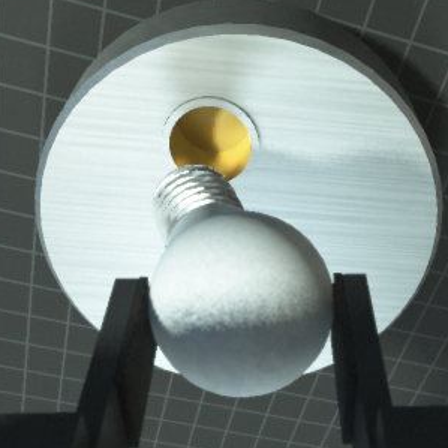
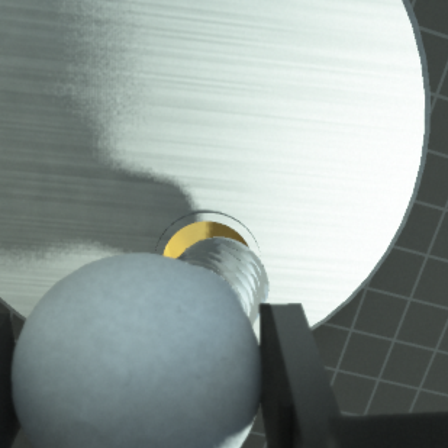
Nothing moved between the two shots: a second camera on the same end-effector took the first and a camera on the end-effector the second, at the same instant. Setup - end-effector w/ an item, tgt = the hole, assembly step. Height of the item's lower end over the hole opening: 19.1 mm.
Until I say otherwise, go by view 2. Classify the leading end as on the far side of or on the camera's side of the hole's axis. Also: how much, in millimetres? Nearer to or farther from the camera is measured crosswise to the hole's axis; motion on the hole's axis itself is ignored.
Camera's side, 3 mm

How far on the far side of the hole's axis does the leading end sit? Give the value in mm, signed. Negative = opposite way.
-3

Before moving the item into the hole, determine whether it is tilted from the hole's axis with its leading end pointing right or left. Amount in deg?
Right, 17°

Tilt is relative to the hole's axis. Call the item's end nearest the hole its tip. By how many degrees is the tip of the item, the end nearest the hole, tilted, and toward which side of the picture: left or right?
17° to the right
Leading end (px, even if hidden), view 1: (192, 201)
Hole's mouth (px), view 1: (210, 146)
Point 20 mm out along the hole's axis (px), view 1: (205, 189)
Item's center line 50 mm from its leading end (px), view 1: (268, 359)
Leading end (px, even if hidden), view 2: (223, 282)
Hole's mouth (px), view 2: (207, 265)
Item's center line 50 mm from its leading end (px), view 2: (88, 435)
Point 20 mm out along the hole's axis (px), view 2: (206, 302)
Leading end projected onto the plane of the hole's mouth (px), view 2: (221, 250)
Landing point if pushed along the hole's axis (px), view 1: (198, 160)

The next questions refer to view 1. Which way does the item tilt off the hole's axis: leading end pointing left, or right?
Left

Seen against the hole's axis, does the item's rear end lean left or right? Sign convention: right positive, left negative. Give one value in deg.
17

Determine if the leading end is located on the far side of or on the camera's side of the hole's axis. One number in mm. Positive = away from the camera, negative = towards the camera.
4

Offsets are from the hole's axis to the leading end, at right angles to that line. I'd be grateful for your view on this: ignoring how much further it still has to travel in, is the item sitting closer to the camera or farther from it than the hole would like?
farther
